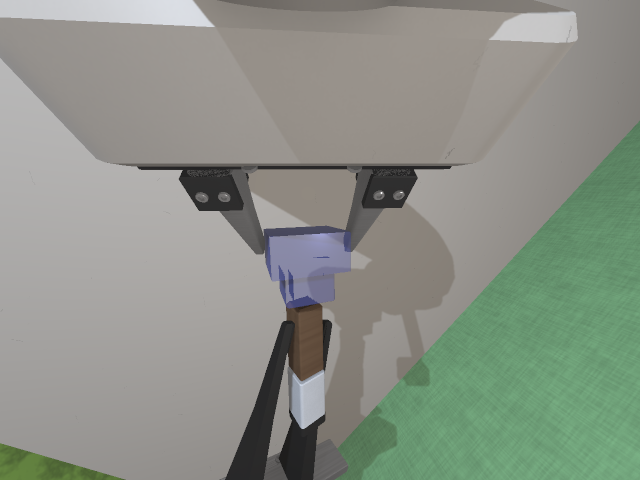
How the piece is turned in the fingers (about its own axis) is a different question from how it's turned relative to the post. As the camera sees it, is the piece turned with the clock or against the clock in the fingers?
against

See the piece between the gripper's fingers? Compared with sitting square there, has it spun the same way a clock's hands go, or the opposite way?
It has spun the opposite way to a clock's hands, by 15°.

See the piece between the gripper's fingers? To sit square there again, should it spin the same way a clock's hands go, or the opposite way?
It should spin the same way as a clock's hands, by 15°.

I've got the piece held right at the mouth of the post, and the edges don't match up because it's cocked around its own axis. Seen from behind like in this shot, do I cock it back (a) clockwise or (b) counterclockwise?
b

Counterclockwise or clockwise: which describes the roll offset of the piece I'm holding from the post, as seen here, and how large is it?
Clockwise, 16°.

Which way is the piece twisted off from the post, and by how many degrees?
Clockwise, 16°

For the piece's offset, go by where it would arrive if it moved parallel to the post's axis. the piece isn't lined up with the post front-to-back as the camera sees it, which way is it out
forward, toward the camera

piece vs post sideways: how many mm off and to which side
1.3 mm, right
